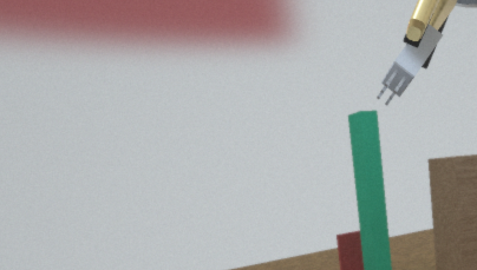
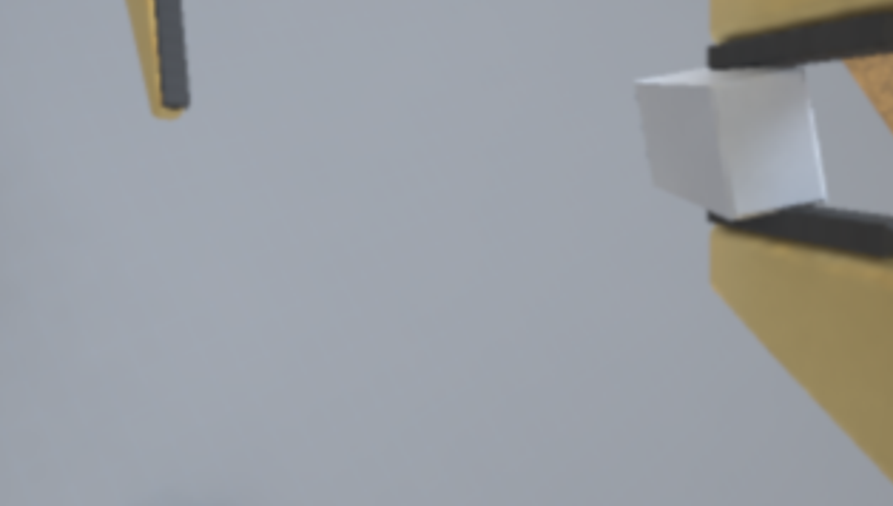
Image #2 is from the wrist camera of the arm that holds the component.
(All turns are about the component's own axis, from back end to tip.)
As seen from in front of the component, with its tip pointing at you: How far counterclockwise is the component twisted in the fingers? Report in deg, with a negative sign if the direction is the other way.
-11

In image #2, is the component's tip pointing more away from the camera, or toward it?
Away
